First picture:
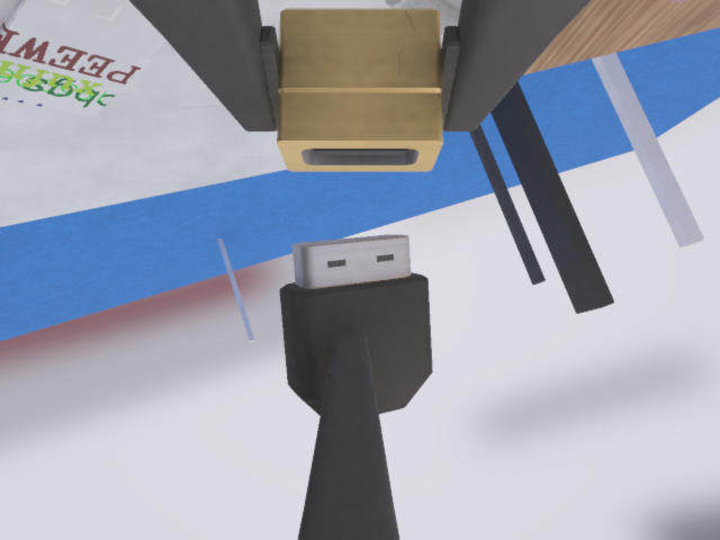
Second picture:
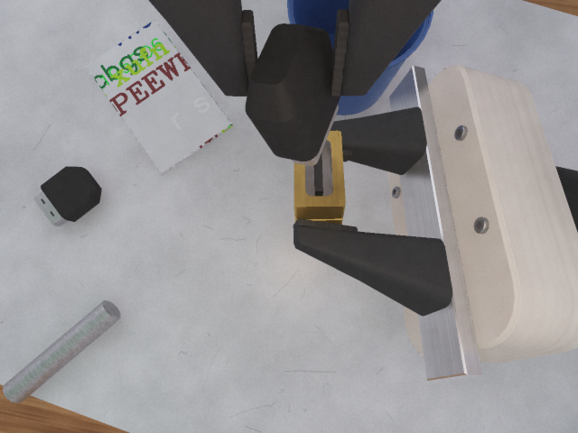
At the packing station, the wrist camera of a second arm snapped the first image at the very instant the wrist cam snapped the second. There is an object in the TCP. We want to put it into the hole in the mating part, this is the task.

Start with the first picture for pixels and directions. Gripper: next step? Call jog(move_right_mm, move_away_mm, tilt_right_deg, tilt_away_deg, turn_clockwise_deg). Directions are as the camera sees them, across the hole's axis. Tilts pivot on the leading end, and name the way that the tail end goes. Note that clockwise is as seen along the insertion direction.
jog(1.5, -1.2, -4, -16, -22)

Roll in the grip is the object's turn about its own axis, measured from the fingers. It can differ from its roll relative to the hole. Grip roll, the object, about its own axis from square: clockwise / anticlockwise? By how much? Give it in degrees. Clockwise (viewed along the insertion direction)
22° clockwise

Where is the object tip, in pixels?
(351, 239)

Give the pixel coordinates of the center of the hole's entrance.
(360, 157)

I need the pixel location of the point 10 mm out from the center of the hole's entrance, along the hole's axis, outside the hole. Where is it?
(360, 212)

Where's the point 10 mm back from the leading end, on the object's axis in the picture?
(355, 295)

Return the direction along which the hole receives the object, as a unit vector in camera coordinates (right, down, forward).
[0.00, -0.99, 0.14]

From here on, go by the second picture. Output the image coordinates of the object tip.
(315, 133)

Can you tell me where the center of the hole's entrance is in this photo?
(318, 166)

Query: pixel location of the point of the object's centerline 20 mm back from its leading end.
(293, 86)

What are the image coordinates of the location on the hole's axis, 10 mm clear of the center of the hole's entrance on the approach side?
(319, 147)

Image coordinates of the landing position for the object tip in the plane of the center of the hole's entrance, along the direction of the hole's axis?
(314, 162)

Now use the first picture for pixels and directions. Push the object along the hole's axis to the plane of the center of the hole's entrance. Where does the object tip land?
(351, 159)

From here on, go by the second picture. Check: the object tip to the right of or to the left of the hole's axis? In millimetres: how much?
1 mm left

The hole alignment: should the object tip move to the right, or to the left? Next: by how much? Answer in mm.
1 mm right
